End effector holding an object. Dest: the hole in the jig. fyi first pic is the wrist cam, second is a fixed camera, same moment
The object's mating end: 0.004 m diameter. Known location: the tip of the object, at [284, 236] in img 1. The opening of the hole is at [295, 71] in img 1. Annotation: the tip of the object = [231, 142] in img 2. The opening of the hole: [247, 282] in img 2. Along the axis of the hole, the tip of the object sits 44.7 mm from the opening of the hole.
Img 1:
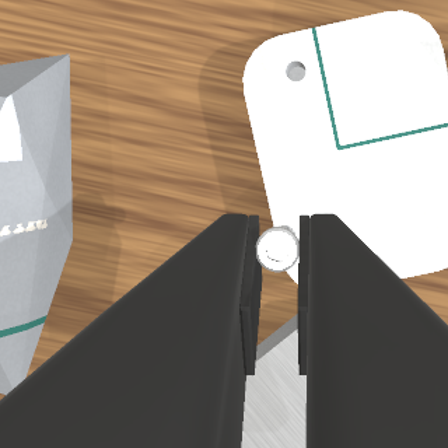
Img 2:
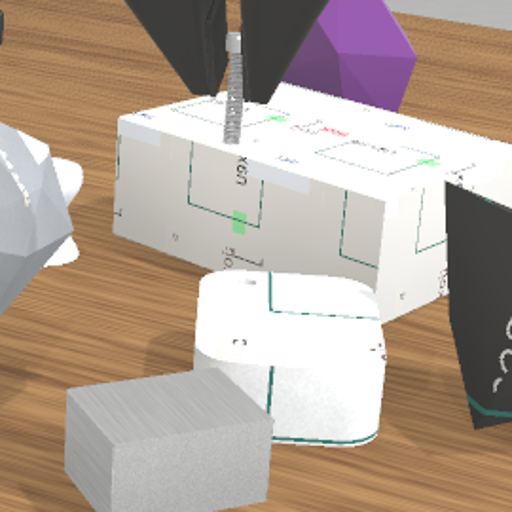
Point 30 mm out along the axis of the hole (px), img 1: [289, 58]
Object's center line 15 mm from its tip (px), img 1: [280, 244]
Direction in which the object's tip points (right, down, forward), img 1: [-0.01, -0.14, 0.99]
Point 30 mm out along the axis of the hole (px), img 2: [256, 167]
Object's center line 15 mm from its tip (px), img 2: [237, 76]
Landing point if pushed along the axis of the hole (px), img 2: [217, 327]
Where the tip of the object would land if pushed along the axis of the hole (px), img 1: [294, 213]
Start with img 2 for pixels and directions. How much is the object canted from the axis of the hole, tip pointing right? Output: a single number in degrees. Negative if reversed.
-1
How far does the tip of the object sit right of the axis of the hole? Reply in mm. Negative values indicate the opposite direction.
-6.4
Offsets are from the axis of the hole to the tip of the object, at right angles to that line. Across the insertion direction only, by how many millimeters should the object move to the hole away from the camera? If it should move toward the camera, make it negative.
+29.8 mm
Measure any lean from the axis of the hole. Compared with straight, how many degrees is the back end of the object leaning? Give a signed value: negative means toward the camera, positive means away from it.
+2°
